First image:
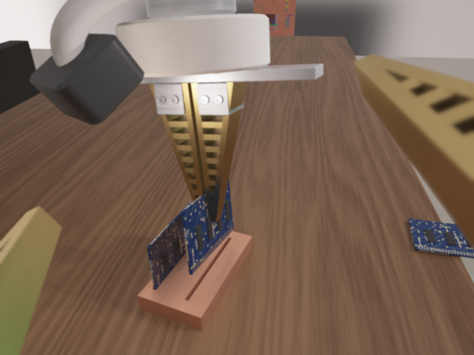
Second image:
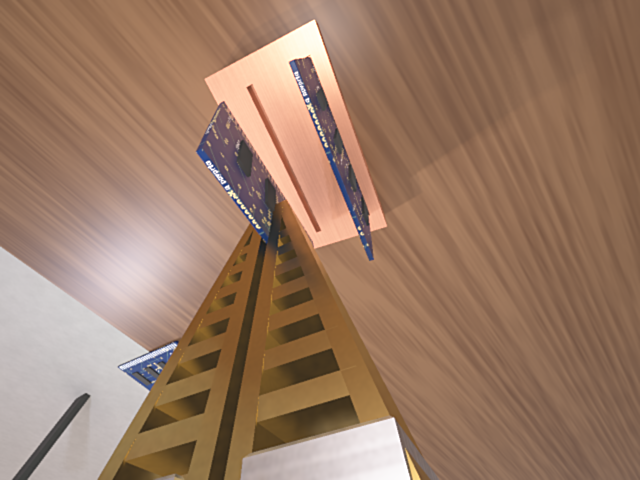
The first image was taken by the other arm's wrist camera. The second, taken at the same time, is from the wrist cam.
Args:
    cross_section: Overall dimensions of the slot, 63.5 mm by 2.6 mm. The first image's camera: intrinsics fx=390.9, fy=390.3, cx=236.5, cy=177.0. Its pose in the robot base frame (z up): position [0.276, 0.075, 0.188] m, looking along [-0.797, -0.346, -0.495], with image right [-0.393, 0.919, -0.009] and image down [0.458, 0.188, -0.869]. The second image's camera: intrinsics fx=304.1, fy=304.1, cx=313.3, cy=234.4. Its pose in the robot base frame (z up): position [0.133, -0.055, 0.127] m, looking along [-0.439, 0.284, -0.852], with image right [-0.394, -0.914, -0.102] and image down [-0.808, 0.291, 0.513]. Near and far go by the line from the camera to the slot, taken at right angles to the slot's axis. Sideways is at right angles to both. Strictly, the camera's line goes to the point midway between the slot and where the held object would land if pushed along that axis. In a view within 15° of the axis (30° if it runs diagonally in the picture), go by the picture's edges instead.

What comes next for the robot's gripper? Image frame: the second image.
Tilt the held circuit board's rear end 14.0 degrees left, pivoting on its leading end. Turn it 2.1 degrees clockwise, as seen from its rear end. Shift the held circuit board 2 mm right and 3 mm towards the camera. Then push it straight in.
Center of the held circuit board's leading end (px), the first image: (214, 249)
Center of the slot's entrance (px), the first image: (210, 265)
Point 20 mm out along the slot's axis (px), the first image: (209, 241)
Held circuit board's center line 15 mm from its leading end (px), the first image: (211, 228)
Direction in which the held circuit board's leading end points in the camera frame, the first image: [0.08, 0.96, 0.28]
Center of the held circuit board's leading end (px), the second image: (273, 183)
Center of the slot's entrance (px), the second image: (288, 167)
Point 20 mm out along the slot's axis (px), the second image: (277, 185)
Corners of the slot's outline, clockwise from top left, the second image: (246, 87), (252, 84), (321, 230), (316, 232)
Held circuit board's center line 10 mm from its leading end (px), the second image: (274, 197)
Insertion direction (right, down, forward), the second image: [0.10, -0.51, 0.85]
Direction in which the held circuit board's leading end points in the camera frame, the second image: [-0.12, -0.60, 0.79]
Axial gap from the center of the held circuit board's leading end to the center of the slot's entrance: 14 mm
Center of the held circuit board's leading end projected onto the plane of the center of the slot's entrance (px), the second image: (281, 170)
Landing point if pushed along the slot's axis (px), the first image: (214, 266)
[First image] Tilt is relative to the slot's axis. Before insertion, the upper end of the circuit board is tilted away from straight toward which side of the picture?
Left
